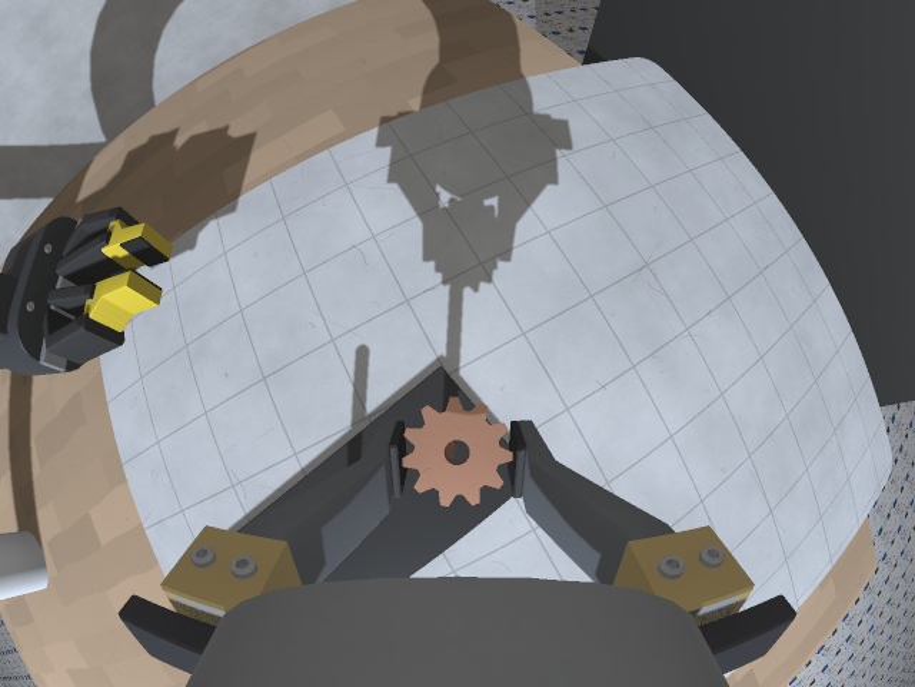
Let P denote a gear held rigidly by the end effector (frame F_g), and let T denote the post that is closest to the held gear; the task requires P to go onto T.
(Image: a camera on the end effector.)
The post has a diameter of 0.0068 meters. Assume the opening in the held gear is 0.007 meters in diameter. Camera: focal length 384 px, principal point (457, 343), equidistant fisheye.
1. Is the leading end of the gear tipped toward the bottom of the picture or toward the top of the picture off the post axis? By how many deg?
0°
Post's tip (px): (444, 450)
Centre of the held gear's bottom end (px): (457, 450)
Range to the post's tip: 12.6 cm
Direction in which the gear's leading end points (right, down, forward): [0.00, 0.24, 0.97]
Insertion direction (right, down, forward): [0.00, 0.24, 0.97]
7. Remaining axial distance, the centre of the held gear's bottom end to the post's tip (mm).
Hard to tell from nearly end-on: about 0 to 9 mm. A look from the side would help.
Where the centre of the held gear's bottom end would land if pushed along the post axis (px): (457, 449)
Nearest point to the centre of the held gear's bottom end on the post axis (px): (444, 450)
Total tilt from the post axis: 0°
